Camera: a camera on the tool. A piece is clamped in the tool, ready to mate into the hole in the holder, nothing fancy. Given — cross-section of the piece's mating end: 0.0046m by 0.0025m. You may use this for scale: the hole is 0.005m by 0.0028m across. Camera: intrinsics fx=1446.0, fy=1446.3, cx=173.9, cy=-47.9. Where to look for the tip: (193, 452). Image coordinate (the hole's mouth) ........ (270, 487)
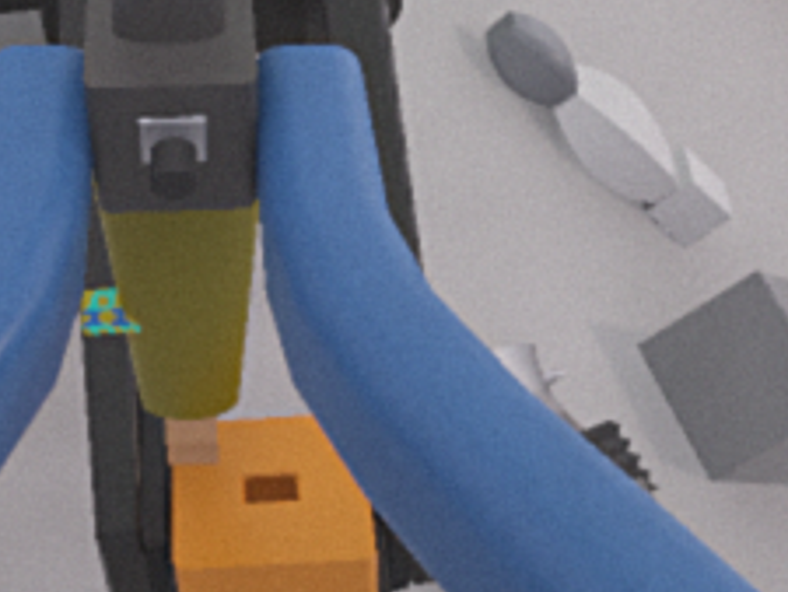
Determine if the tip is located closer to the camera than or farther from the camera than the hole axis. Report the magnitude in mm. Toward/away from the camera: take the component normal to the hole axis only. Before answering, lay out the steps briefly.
Tip at (193, 452), hole at (270, 487)
Gap along the axis ≈ 1.8 mm
Pushed straight in, it lands at (195, 464)
Its miss has a component of 32.0 px farther from the camera
Scale that way ≈ 9.07 px/mm
Offset = 32.0 / 9.07 = 3.5 mm
So: farther, 3.5 mm
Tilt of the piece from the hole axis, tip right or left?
left
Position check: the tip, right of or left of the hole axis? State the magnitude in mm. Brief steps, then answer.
Tip at (193, 452), hole at (270, 487)
Gap along the axis ≈ 1.8 mm
Pushed straight in, it lands at (195, 464)
Its miss has a component of 71.6 px left
Scale that way ≈ 10.66 px/mm
Offset = 71.6 / 10.66 = 6.7 mm
So: left, 6.7 mm
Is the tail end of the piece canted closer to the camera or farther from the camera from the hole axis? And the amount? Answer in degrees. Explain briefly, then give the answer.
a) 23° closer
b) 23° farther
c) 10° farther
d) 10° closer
If it were straight, the piece would be seen about 38° from end-on
It's seen about 28° from end-on
Its tail end leans 38 - 28 = 10° closer to the camera, so its tip points farther from the camera
So: d
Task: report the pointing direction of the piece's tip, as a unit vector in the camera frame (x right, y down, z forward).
[0.04, 0.74, 0.68]
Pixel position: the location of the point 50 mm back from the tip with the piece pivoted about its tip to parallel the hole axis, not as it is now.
(131, 24)
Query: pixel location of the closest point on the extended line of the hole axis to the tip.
(268, 475)
